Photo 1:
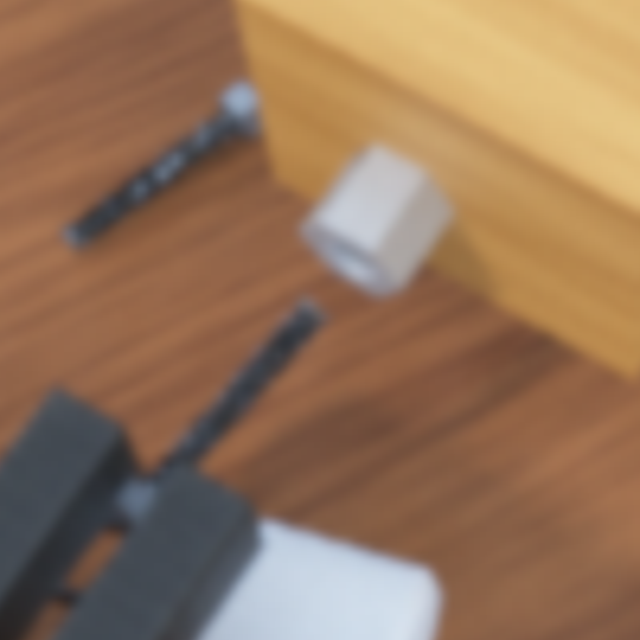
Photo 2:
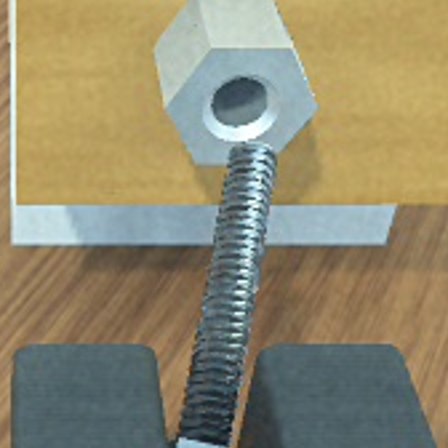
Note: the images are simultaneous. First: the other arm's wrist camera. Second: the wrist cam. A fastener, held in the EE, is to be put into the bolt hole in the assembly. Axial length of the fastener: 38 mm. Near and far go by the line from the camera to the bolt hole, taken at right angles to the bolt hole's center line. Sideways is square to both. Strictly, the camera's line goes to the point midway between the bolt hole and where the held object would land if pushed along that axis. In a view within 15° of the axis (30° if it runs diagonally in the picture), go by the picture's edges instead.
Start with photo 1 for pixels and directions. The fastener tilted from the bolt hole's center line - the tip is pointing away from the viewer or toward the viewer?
Toward
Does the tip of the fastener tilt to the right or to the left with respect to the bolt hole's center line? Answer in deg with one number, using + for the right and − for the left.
6
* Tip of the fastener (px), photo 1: [316, 309]
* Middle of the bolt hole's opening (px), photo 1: [350, 260]
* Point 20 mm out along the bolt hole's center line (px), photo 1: [266, 377]
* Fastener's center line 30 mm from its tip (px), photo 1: [170, 474]
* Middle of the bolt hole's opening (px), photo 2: [241, 108]
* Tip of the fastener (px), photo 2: [253, 154]
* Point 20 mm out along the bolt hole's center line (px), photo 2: [274, 222]
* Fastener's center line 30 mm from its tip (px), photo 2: [205, 427]
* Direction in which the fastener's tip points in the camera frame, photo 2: [0.24, -0.88, 0.40]
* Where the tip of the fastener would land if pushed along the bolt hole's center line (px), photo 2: [241, 110]
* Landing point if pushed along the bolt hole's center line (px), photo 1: [350, 261]
